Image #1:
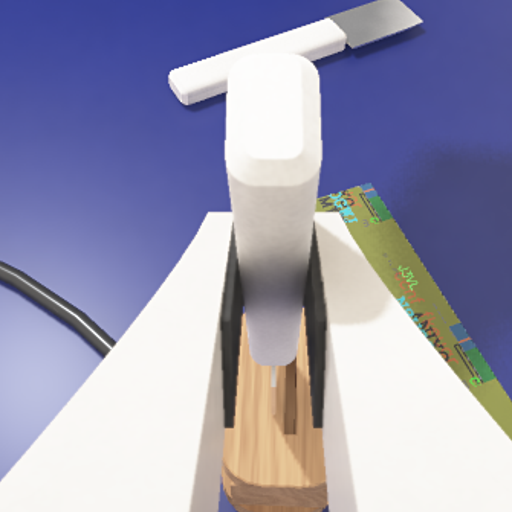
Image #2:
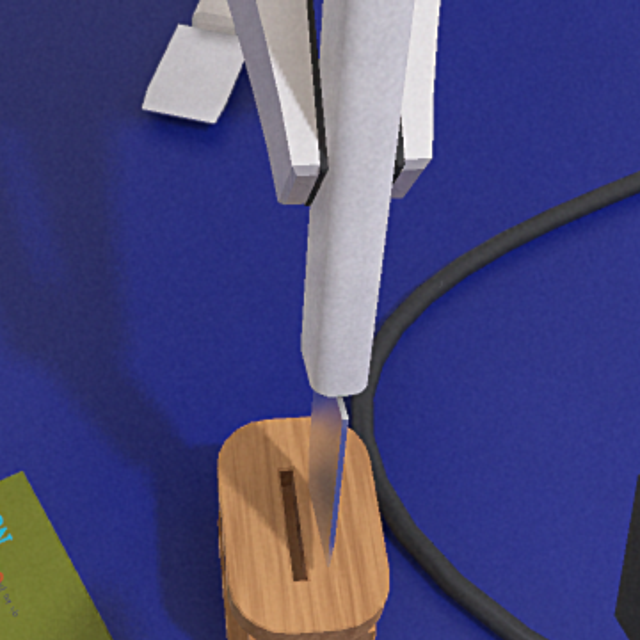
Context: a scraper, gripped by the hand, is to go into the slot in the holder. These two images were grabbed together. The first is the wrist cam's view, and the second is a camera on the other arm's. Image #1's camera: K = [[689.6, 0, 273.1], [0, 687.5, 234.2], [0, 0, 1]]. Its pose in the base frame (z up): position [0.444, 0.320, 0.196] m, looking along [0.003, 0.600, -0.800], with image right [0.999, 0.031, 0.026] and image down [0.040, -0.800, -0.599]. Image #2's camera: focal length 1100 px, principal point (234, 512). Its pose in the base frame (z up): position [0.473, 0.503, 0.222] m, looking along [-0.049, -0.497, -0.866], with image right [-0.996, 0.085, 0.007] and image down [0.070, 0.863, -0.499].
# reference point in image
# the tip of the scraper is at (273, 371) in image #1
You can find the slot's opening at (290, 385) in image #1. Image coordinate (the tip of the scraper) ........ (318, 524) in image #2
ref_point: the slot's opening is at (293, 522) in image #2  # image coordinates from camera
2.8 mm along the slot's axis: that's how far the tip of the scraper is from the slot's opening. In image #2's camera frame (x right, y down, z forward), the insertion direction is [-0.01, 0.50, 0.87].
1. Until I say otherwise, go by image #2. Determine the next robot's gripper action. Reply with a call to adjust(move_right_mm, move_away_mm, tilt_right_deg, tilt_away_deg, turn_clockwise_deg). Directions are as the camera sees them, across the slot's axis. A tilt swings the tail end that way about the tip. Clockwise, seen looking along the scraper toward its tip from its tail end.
adjust(-5.0, 1.3, 2, -13, 2)
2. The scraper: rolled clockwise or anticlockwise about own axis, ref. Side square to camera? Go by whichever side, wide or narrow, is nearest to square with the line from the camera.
anticlockwise
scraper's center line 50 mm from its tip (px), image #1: (273, 312)
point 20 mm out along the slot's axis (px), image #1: (294, 349)
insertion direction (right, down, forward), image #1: [-0.03, 0.60, 0.80]
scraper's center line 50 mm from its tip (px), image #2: (337, 320)
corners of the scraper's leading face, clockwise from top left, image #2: (308, 487), (310, 486), (329, 565), (326, 565)
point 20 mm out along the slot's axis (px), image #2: (299, 469)
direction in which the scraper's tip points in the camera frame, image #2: [-0.01, 0.68, 0.73]
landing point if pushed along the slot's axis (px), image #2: (317, 531)
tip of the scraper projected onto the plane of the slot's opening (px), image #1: (273, 376)
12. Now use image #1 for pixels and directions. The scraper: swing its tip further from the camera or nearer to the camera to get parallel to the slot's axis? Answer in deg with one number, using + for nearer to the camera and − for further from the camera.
13
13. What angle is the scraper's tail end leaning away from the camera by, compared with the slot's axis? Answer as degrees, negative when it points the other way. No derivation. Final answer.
-13
